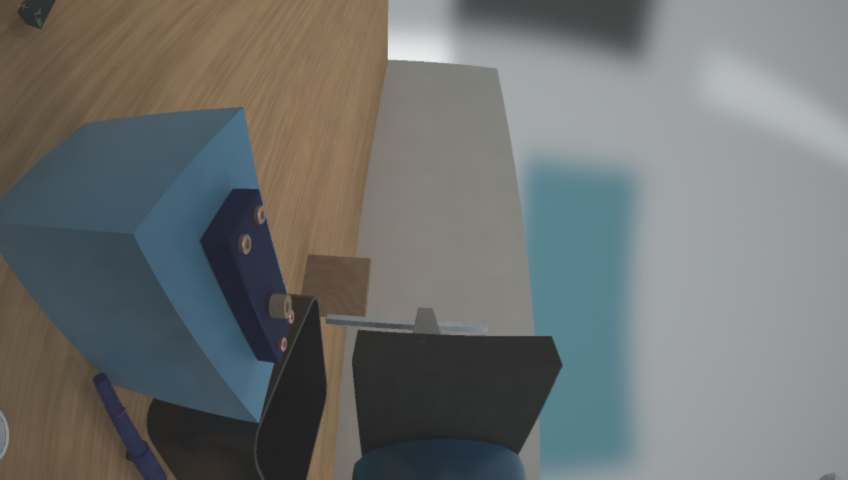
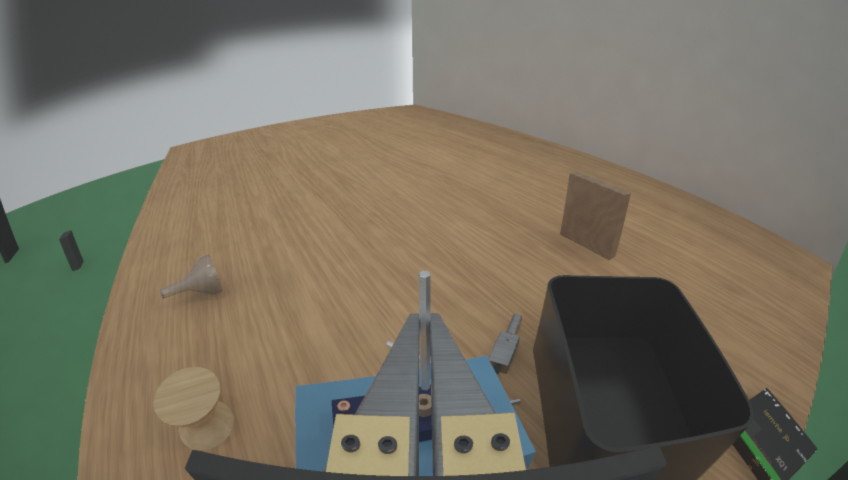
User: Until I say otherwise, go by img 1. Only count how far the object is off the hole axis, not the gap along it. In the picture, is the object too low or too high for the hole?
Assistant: It's too low in the picture.

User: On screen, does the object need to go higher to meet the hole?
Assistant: Yes

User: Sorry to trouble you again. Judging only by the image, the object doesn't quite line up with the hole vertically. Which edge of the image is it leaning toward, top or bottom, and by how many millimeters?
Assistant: Bottom, 3 mm

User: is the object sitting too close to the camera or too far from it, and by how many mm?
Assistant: too close to the camera, 2 mm

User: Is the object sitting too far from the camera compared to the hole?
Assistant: No
